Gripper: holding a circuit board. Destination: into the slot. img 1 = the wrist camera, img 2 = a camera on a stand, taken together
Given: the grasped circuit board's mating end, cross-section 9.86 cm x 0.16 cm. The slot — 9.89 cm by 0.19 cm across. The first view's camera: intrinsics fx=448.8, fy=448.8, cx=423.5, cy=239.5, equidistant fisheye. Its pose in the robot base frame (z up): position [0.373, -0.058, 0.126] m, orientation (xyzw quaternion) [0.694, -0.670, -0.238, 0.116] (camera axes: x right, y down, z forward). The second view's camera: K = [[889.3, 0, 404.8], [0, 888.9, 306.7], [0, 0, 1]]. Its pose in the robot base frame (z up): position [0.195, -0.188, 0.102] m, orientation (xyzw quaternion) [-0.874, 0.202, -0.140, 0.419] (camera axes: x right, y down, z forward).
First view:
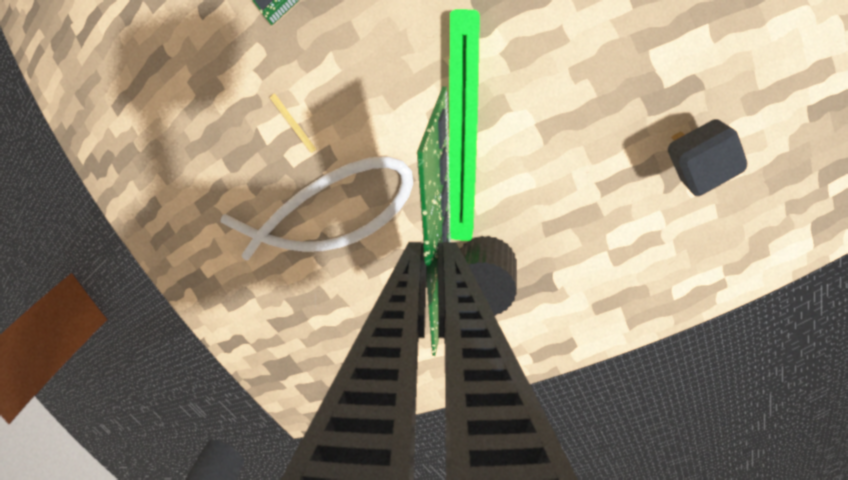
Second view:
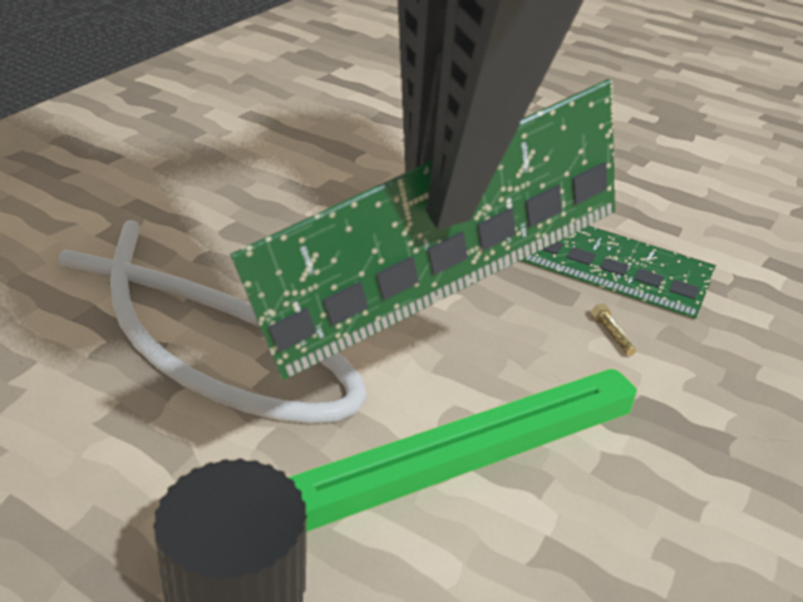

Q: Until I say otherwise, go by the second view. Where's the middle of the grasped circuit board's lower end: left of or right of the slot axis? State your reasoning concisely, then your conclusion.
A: Leading end at (456, 290), slot at (468, 434)
Gap along the axis ≈ 57.0 mm
Pushed straight in, it lands at (434, 446)
Its miss has a component of 31.2 px left
Scale that way ≈ 3.38 px/mm
Offset = 31.2 / 3.38 = 9.2 mm
Answer: Left
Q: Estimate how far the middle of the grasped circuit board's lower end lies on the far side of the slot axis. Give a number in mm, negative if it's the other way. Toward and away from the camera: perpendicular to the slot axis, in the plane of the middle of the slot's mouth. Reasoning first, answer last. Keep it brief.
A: The second view: leading end at (456, 290), slot at (468, 434)
The first view: leading end at (447, 202), slot at (462, 134)
Let g be the gap along the axis, d the offset away from the second view's camera, and s the offset to the right in the second view
s ≈ -9.2 mm
In the second view it looks 35.3 mm out along the axis: 0.71 g + 0.71 d + 0.02 s = 35.3
In the first view it looks 3.5 mm across the axis (right is positive): -0.95 d + 0.32 s = 3.5
Solving: g = 56.8 mm, d = -6.8 mm
Answer: -6.8
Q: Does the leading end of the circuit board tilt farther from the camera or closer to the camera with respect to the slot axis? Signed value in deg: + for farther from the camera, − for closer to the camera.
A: 8
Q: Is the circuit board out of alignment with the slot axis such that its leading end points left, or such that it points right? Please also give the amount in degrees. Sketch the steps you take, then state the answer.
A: Leading end at (456, 290)
30 mm back along its center line: (437, 197)
If it were straight, that would be at (470, 188)
The difference has a component of 30.2 px left
At about 4.29 px/mm, that's 30.2 / 4.29 = 7.0 mm
Its back end leans asin(7.0 / 30) = 13° that way, so its leading end points right
Answer: 13° right
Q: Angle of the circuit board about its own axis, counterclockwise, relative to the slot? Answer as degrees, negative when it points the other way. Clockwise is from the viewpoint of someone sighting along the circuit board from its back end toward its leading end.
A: -1
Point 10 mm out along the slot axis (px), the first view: (460, 140)
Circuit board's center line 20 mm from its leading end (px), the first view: (438, 237)
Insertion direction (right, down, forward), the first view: [0.18, -0.48, 0.86]
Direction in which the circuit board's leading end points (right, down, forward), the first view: [0.20, -0.70, 0.69]
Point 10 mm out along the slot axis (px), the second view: (472, 410)
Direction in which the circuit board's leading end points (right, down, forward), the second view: [0.18, 0.71, 0.68]
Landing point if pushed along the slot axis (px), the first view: (462, 156)
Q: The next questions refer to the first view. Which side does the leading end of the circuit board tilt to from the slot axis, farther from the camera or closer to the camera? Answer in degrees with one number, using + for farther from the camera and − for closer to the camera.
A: -16
